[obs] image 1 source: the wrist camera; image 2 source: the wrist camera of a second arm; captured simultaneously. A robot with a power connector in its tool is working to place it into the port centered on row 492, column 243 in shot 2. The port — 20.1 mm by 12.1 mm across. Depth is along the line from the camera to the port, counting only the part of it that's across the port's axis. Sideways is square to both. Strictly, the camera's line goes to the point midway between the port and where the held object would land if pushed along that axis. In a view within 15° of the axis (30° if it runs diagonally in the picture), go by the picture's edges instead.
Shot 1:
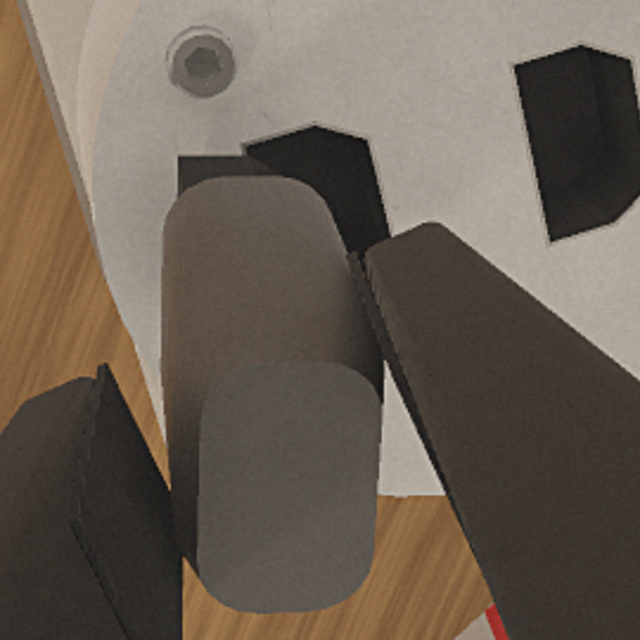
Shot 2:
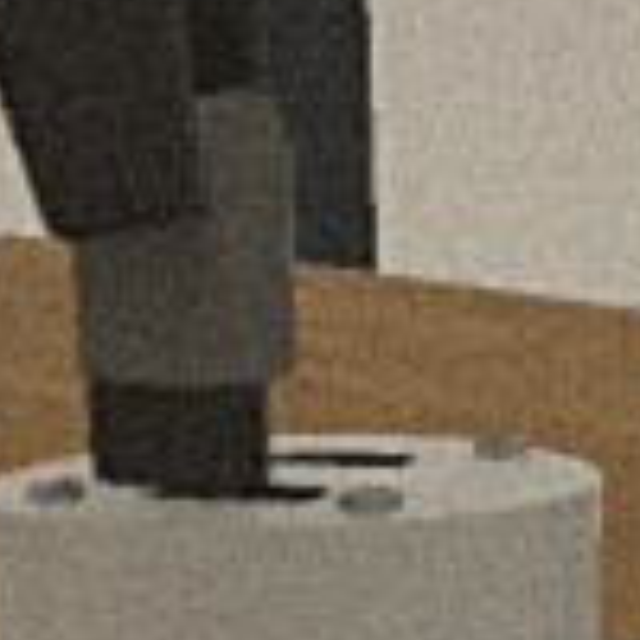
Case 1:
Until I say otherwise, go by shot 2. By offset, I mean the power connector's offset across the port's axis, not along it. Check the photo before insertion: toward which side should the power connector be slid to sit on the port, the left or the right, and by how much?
The right, 6 mm

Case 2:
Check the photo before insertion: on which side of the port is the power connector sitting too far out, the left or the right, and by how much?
The left, 6 mm

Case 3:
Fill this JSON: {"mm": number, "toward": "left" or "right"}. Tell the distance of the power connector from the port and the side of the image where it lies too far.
{"mm": 6, "toward": "left"}

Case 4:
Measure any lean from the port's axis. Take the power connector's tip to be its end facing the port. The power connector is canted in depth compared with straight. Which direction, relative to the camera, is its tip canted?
Away from the camera

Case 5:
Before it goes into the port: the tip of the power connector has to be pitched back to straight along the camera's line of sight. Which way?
Toward the lens

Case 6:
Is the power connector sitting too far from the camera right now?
No

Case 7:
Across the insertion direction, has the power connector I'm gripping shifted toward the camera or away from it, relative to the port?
It has shifted toward the camera.
